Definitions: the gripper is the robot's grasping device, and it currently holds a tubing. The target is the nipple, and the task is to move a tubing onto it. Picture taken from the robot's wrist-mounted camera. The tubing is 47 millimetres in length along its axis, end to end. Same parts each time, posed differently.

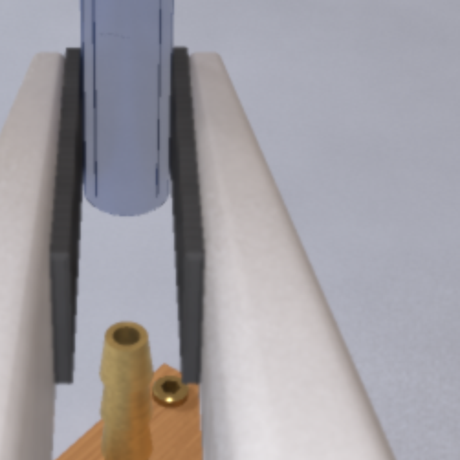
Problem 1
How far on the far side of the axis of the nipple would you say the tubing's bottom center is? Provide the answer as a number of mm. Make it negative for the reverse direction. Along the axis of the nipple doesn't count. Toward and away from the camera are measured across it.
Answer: 0.0
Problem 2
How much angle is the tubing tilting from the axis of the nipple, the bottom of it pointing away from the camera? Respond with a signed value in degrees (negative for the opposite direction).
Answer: 0
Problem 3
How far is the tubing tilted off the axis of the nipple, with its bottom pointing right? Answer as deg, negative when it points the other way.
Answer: 0
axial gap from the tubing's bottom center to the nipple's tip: 24.8 mm

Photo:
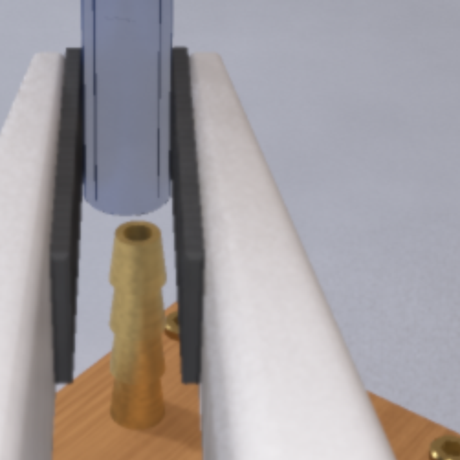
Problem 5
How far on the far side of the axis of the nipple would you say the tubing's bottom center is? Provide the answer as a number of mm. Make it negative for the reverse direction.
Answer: -0.5
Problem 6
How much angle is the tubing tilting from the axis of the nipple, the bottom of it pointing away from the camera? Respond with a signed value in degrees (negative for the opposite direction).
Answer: -3
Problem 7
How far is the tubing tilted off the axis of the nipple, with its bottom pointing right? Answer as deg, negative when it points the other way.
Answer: 0
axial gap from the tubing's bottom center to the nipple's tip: 6.0 mm

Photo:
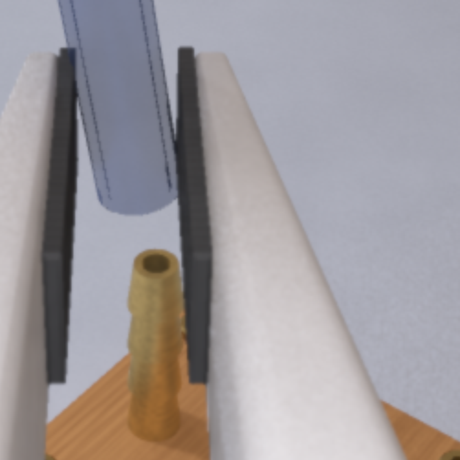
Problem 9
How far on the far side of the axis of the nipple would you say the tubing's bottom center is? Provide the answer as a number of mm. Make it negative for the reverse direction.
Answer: 2.5
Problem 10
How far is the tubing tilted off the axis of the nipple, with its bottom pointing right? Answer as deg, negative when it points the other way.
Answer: 8
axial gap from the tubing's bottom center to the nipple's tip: 10.3 mm

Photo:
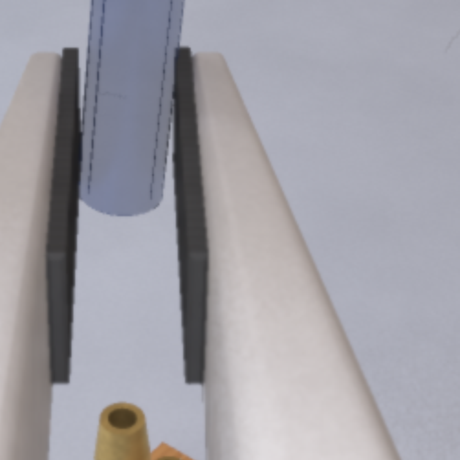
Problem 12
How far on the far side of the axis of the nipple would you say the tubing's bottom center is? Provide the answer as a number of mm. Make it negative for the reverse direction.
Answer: 11.5
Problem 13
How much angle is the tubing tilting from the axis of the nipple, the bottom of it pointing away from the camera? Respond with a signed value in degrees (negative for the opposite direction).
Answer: -3
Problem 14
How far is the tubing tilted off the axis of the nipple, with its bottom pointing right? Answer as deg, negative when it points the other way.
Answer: -5
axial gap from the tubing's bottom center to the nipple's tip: 27.7 mm
